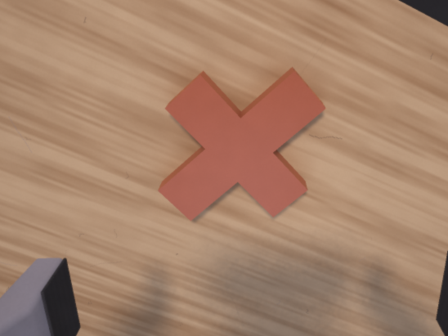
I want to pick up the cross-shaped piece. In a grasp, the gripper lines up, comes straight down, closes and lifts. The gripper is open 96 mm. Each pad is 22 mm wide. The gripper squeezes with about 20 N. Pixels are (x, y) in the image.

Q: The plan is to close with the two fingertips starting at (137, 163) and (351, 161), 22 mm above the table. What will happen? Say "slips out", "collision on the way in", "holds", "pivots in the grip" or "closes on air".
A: closes on air
